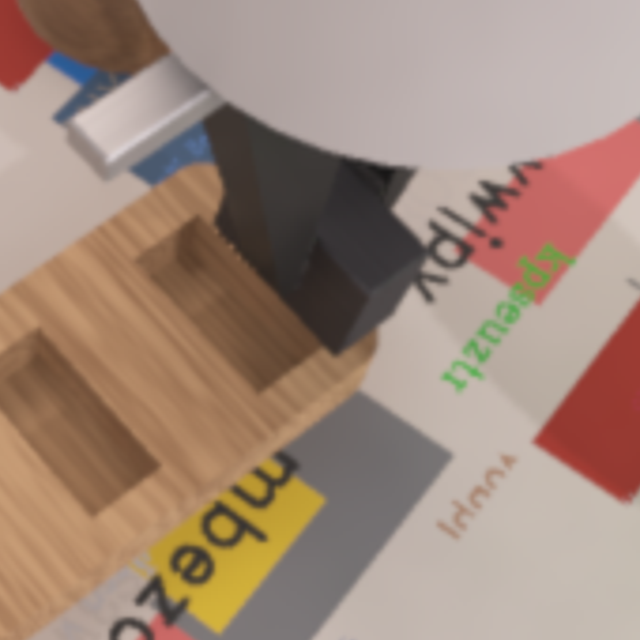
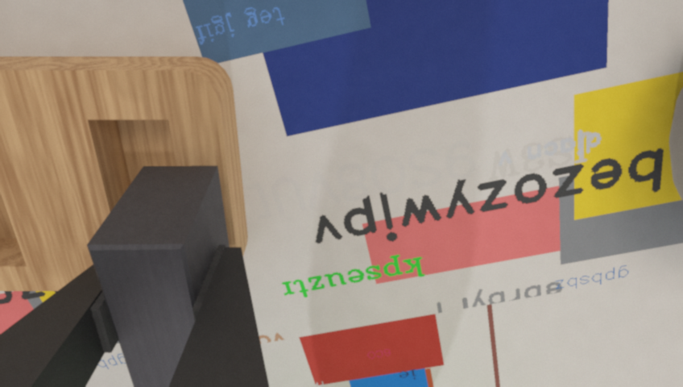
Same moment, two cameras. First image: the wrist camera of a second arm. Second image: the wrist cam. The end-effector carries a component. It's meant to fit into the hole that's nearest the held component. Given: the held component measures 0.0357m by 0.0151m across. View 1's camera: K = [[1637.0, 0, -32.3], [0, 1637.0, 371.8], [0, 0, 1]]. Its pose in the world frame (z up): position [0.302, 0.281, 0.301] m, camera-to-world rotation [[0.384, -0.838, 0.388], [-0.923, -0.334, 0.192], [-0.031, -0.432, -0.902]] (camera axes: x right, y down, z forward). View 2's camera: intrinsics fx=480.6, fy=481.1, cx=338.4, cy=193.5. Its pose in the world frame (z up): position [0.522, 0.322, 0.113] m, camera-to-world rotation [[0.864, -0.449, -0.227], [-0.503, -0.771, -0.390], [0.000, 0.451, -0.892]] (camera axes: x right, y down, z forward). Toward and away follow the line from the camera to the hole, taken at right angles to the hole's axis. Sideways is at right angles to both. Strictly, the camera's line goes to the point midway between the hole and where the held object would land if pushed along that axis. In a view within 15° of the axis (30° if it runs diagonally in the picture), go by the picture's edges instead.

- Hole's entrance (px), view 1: (227, 301)
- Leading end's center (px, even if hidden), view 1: (301, 271)
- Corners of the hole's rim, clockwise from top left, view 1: (132, 259), (198, 213), (325, 345), (259, 394)
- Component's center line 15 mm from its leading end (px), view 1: (318, 234)
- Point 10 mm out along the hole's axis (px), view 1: (233, 277)
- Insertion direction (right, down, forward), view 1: [0.03, 0.43, 0.90]
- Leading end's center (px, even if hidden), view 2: (194, 235)
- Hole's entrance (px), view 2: (144, 198)
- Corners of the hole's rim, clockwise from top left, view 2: (87, 119), (168, 119), (192, 266), (123, 266)
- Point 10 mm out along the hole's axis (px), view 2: (127, 220)
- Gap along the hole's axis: 6.7 mm
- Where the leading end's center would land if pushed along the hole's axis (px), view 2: (202, 220)
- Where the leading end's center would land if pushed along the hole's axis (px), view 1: (295, 287)

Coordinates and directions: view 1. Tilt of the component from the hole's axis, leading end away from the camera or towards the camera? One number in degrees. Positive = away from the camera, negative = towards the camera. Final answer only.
1

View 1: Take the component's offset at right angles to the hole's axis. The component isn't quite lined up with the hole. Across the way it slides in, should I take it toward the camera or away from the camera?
toward

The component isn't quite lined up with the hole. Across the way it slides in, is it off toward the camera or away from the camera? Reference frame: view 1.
away

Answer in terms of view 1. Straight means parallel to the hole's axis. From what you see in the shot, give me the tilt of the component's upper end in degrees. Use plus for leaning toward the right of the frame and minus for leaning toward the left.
4°

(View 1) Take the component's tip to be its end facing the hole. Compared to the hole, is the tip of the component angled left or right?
Left.

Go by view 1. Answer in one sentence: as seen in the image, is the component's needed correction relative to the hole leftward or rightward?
Its needed correction is leftward.

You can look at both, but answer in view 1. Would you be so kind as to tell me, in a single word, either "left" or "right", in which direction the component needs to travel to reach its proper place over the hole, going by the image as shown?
left

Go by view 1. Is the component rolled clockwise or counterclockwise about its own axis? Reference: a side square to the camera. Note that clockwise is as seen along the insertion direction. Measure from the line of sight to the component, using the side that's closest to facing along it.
Clockwise

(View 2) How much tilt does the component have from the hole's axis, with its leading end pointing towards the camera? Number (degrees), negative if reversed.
3
